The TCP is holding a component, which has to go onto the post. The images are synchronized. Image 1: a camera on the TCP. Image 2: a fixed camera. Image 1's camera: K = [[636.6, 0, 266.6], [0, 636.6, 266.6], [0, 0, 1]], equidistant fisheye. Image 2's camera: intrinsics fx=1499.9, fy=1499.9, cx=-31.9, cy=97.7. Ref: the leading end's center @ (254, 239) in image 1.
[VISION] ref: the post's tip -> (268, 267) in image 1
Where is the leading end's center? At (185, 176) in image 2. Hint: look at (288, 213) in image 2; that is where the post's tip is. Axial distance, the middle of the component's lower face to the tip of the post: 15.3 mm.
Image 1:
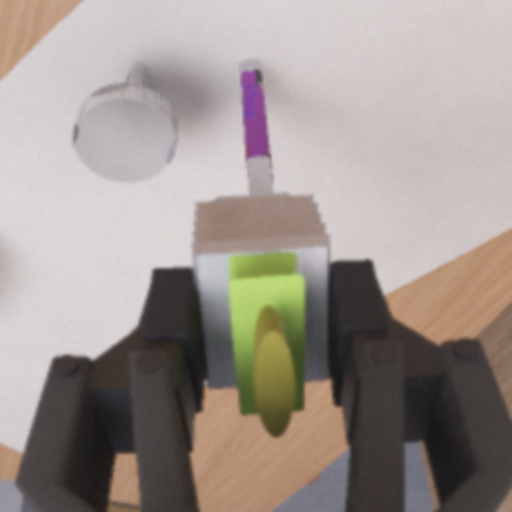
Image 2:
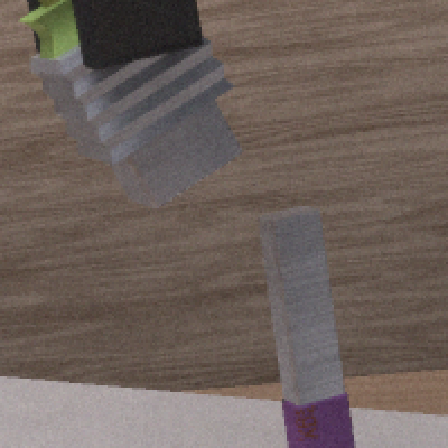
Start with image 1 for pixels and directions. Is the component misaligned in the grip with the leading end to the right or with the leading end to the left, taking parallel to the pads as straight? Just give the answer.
Left

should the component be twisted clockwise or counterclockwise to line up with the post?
counterclockwise

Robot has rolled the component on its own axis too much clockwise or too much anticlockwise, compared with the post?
clockwise

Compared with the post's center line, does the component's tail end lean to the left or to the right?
Right

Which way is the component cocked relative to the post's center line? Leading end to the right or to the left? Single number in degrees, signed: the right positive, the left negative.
-1.8

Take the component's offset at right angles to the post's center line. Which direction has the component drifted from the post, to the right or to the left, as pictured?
It has drifted to the left.

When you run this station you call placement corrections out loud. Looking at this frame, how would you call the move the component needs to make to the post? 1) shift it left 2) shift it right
2

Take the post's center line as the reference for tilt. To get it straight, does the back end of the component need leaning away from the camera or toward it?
Away from the camera

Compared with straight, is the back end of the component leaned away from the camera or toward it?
Toward the camera

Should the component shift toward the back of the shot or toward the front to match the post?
Toward the back
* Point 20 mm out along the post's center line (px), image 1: (272, 317)
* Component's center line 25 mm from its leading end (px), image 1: (260, 283)
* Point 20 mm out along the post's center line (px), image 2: (277, 134)
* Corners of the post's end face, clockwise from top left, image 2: (255, 216), (304, 205), (321, 209), (272, 221)
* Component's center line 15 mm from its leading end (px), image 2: (155, 123)
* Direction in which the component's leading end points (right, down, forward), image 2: [0.50, 0.85, 0.16]
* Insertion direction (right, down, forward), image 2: [0.16, 0.98, 0.11]
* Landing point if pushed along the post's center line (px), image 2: (194, 237)
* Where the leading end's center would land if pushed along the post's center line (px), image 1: (252, 201)
